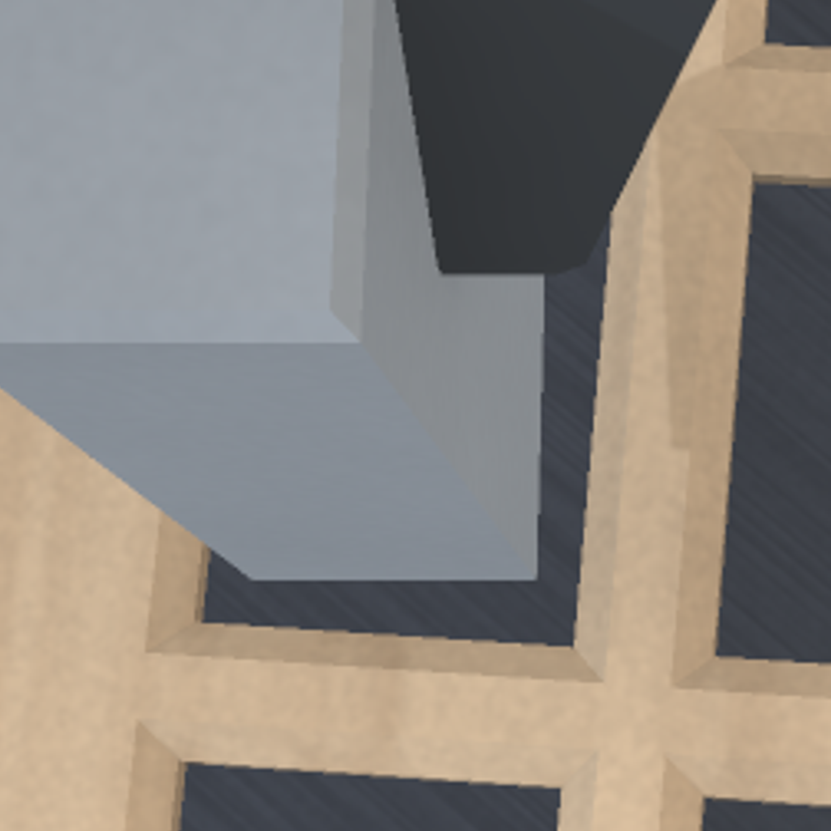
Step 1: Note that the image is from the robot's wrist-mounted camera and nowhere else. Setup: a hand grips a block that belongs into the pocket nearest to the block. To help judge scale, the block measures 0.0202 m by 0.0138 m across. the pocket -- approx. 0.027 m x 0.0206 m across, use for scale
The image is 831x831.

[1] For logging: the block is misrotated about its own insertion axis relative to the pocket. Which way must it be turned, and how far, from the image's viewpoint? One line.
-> clockwise 4 degrees

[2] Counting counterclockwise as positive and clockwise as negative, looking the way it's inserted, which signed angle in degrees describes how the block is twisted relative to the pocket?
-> 4°

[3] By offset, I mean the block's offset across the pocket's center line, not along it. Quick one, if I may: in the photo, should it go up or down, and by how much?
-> Up, 2.6 mm

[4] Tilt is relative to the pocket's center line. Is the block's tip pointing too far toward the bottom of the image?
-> Yes

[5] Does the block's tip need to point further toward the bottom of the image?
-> No

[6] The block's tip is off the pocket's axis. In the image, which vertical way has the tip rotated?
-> Down

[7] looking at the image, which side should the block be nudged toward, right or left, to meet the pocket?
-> left
